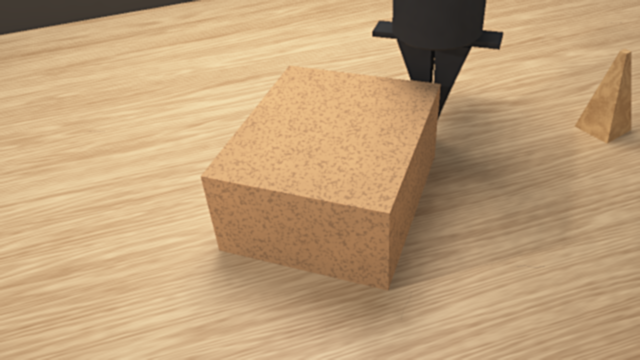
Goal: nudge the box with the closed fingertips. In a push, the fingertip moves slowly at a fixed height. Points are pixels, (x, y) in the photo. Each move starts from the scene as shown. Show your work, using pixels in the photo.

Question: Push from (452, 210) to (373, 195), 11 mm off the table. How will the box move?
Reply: Center of mass: (332, 164)
Looking along the push, its line passes 4 mm right of the center of mass.
That leaves almost no lever to turn it.
Answer: It slides along with almost no turn.

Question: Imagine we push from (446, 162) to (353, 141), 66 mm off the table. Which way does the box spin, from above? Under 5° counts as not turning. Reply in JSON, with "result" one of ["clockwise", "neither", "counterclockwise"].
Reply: Center of mass: (332, 164)
Looking along the push, its line passes 4 mm right of the center of mass.
That leaves almost no lever to turn it.
Answer: {"result": "neither"}

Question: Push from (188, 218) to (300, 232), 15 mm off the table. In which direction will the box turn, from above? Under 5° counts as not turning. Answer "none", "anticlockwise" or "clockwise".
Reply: Center of mass: (332, 164)
Looking along the push, its line passes 60 mm right of the center of mass.
Pushing on the right turns it counterclockwise.
Answer: anticlockwise

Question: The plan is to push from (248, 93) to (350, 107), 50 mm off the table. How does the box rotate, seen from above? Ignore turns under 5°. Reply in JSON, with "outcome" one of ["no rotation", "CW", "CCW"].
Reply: Center of mass: (332, 164)
Looking along the push, its line passes 75 mm left of the center of mass.
Pushing on the left turns it clockwise.
Answer: {"outcome": "CW"}

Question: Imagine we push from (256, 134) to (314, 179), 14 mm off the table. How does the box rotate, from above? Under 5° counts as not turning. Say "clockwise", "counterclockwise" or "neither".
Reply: Center of mass: (332, 164)
Looking along the push, its line passes 6 mm right of the center of mass.
The fingertip meets that side 32° from head-on, so it slides along it, and the force ends up near the center of mass.
Answer: neither
